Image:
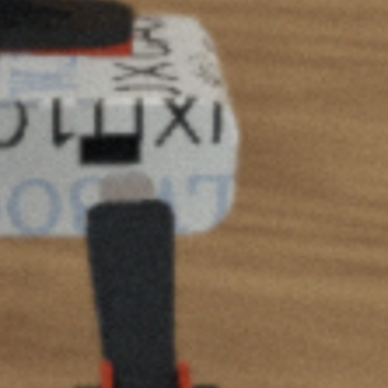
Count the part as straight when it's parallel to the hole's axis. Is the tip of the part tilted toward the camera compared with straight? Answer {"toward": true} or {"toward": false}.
{"toward": true}
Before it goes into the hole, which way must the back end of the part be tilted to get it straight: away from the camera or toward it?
The back end must be tilted 7° toward the camera.
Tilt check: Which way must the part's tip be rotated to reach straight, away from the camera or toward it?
The tip must be rotated 7° away from the camera.
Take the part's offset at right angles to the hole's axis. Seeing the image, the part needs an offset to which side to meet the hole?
The left
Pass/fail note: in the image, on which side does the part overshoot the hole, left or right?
Right
